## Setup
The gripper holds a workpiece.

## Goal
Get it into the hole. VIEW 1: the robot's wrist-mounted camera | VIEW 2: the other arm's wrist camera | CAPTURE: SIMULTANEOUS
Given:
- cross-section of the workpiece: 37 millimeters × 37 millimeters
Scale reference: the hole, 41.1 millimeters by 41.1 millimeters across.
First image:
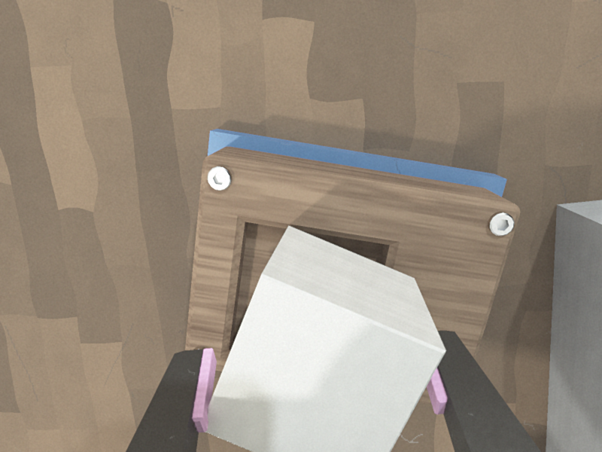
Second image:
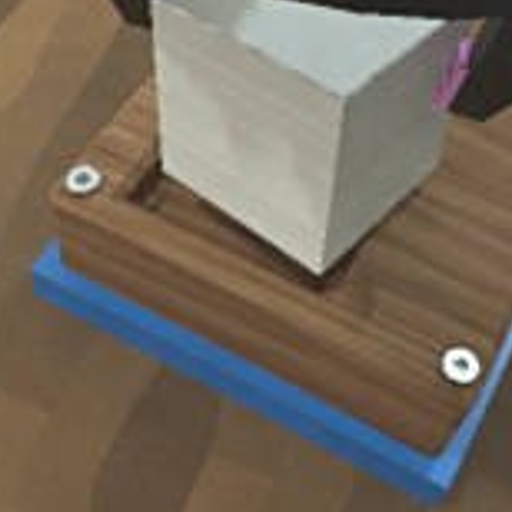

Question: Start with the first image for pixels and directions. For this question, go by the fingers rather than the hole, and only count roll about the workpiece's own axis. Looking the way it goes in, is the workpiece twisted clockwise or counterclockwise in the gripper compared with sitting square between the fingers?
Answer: It's twisted clockwise in the gripper.

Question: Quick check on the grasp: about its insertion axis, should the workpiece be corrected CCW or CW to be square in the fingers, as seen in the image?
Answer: CCW

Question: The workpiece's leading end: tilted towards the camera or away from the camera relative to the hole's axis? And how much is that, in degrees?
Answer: away, 3°

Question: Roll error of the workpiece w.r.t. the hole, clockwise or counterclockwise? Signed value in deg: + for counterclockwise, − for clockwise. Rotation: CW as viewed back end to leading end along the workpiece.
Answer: -13

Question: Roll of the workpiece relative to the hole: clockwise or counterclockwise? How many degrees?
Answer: clockwise, 13°

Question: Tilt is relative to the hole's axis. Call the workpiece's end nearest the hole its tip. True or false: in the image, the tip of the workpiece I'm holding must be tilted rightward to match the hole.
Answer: False

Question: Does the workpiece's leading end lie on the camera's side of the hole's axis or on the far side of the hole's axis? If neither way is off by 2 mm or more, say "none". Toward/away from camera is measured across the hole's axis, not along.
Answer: none

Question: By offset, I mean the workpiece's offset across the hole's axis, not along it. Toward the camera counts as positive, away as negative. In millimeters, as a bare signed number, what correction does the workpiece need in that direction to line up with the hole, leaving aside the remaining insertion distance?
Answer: 0.6
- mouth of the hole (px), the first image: (305, 302)
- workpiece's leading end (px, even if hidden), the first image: (325, 308)
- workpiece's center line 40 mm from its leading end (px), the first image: (315, 392)
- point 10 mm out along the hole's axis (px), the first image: (304, 319)
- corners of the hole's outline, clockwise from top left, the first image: (243, 223), (390, 247), (361, 374), (227, 353)
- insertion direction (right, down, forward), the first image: [0.03, -0.28, 0.96]
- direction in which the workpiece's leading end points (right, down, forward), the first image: [0.10, -0.23, 0.97]
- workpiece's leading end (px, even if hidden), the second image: (302, 167)
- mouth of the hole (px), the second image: (273, 165)
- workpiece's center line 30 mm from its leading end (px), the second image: (314, 43)
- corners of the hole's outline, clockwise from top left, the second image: (230, 64), (411, 143), (324, 288), (124, 192)
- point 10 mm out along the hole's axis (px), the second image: (278, 130)
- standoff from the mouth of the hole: 2.5 mm
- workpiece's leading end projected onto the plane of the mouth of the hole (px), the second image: (300, 176)
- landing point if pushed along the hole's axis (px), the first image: (325, 304)

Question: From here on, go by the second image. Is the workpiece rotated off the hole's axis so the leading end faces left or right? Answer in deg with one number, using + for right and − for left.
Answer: 3
